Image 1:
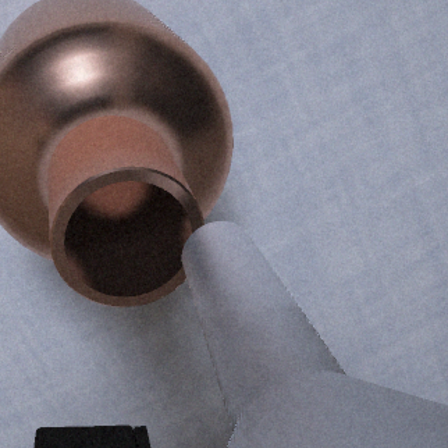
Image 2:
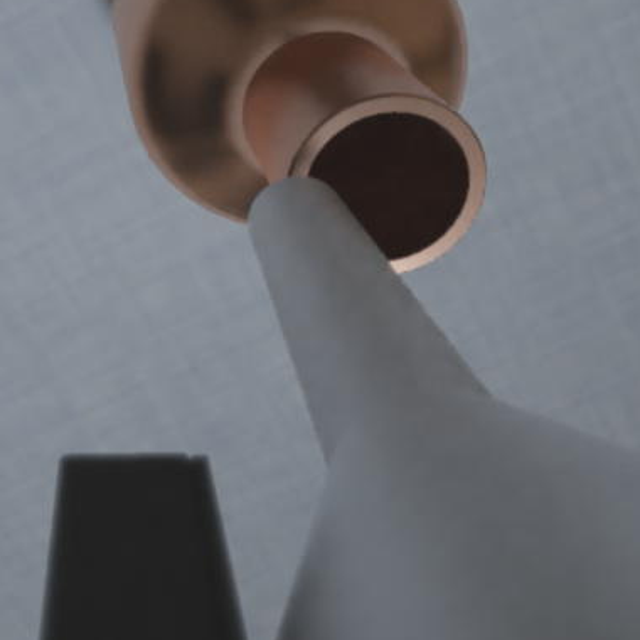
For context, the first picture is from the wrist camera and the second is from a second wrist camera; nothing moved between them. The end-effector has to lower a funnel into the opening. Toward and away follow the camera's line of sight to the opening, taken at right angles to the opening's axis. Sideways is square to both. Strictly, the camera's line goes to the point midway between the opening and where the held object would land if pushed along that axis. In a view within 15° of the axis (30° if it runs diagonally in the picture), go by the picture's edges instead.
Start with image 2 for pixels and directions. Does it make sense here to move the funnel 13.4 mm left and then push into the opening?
Not yet. That move goes the wrong way. Shift the funnel 13.4 mm right. Then guide it straight in.
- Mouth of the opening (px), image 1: (128, 241)
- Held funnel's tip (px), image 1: (217, 254)
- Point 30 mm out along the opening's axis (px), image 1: (155, 342)
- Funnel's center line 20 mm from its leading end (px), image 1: (250, 320)
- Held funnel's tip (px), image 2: (295, 220)
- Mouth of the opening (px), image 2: (386, 189)
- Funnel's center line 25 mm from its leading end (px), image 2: (359, 340)
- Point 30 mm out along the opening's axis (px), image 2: (491, 320)
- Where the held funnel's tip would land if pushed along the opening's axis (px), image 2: (282, 195)
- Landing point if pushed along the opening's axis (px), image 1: (208, 235)
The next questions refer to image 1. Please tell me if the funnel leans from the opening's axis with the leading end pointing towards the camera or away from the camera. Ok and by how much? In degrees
0°
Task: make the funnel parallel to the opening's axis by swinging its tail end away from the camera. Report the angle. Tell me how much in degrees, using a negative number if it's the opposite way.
0
